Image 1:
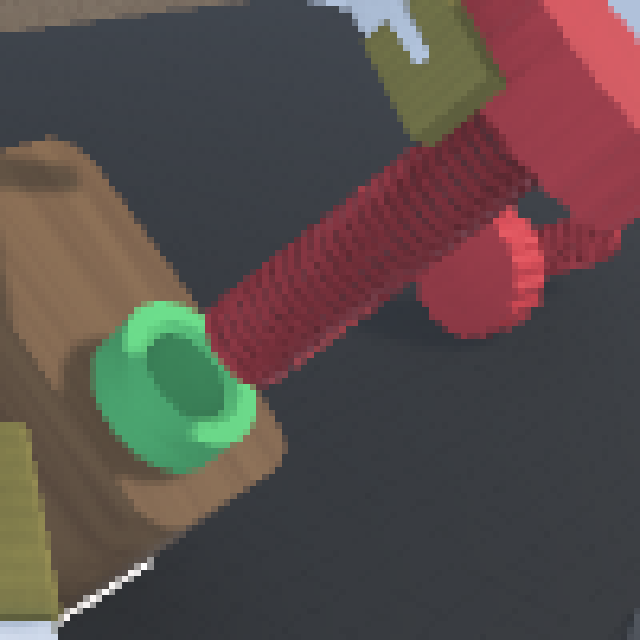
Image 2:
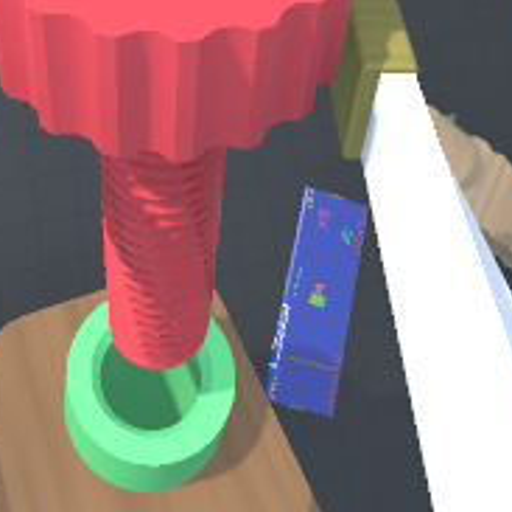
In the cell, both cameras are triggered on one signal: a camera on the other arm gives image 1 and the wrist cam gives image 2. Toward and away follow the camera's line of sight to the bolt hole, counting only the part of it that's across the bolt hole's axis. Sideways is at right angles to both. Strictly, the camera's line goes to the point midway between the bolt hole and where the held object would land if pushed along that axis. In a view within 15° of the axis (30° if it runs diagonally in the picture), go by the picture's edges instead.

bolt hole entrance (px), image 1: (192, 371)
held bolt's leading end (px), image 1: (238, 347)
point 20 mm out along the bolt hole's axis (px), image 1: (253, 319)
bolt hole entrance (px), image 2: (151, 369)
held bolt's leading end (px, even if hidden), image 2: (159, 320)
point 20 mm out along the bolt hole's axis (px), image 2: (162, 316)
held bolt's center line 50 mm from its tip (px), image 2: (162, 149)
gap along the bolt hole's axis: 13.9 mm
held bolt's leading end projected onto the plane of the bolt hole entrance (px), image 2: (152, 356)
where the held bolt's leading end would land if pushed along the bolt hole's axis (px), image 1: (196, 382)
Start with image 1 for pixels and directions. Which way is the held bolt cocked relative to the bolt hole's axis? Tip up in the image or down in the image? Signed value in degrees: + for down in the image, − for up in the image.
-2.8
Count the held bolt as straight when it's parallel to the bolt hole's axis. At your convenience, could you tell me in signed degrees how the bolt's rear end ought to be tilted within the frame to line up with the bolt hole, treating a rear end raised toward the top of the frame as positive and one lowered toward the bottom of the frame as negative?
+2.8°
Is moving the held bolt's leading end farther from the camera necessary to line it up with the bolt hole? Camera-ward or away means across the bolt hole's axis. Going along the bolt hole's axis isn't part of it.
yes
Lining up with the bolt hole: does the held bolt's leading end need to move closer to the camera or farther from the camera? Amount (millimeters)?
farther, 1.3 mm
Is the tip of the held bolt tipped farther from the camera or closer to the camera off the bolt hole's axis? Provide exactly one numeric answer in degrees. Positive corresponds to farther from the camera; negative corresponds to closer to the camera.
-4.5
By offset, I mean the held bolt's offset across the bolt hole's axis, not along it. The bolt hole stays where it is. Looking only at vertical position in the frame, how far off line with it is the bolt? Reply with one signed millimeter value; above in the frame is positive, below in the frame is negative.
-2.3 mm
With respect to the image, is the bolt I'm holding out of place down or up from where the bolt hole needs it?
down
